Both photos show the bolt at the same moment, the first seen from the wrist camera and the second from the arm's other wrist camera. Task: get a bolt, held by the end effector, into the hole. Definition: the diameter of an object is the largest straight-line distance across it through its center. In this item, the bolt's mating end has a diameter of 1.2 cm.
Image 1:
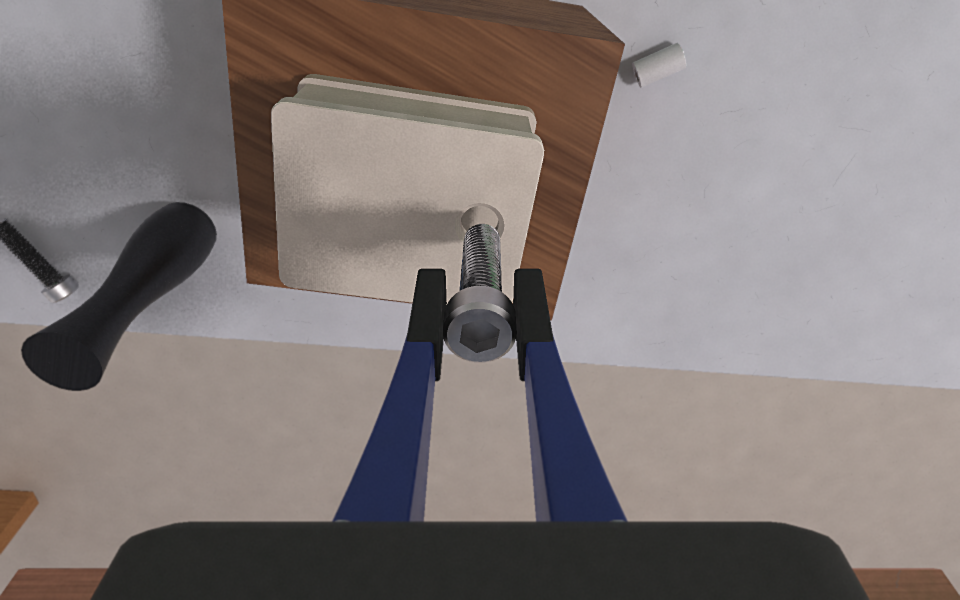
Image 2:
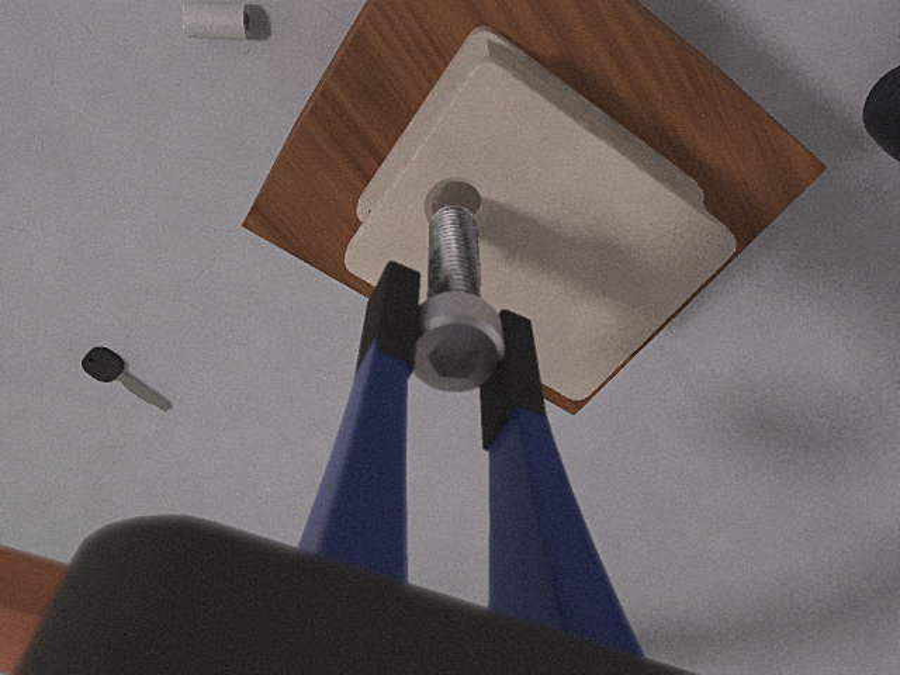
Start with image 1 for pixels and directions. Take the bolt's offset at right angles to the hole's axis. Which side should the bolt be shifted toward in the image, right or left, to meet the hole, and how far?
Left, 1 mm
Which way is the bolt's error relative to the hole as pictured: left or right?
Right
